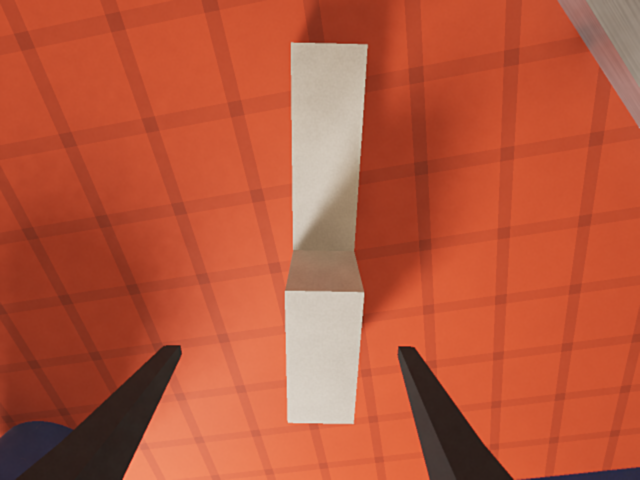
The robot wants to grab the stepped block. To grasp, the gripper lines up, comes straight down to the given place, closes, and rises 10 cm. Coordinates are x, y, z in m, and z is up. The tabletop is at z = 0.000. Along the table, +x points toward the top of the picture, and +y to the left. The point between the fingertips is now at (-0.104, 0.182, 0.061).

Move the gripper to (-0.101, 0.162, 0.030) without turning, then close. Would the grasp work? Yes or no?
Yes

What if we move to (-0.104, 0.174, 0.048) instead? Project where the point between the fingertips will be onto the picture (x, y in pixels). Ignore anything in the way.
(313, 324)

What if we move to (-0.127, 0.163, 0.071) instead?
(348, 426)

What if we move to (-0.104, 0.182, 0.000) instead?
(300, 267)

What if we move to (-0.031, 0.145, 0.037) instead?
(405, 114)

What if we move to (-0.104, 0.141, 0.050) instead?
(405, 329)
